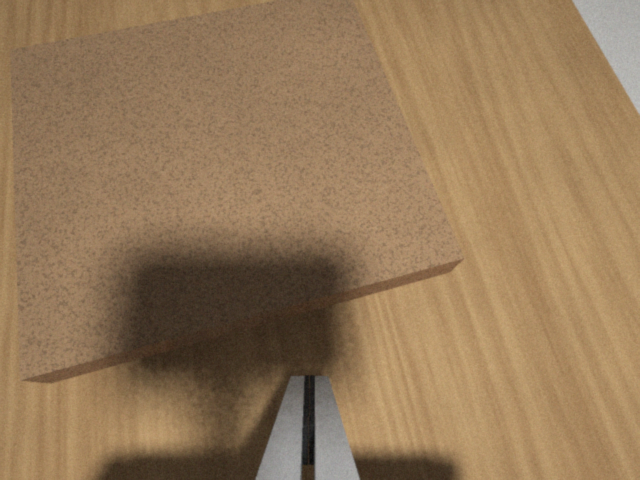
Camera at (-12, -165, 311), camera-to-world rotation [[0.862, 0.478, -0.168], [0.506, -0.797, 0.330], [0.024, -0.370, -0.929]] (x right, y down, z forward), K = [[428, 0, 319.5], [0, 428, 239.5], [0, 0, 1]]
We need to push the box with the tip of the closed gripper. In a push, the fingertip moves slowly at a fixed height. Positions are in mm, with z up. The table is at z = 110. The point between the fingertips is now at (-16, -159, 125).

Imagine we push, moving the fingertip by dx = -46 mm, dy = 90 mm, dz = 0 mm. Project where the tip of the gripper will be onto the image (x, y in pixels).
(323, 177)

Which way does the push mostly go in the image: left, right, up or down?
up

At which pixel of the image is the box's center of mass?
(220, 156)

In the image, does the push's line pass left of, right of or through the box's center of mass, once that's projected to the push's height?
Right of it

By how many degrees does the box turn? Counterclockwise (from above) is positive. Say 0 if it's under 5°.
21

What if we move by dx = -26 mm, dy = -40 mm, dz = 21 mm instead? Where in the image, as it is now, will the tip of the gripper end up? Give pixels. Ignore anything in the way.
(184, 453)

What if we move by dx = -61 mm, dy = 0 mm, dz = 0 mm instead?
(189, 316)

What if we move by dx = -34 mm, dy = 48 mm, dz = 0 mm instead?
(300, 257)

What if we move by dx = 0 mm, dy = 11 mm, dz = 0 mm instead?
(322, 368)
